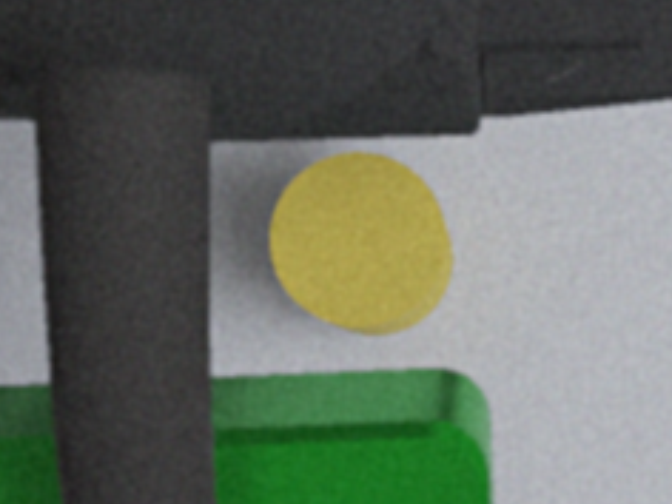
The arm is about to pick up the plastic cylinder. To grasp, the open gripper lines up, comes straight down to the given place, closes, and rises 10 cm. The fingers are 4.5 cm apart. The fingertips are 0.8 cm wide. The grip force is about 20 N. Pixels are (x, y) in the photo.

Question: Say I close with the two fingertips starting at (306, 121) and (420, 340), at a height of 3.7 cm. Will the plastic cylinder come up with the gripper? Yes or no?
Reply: Yes
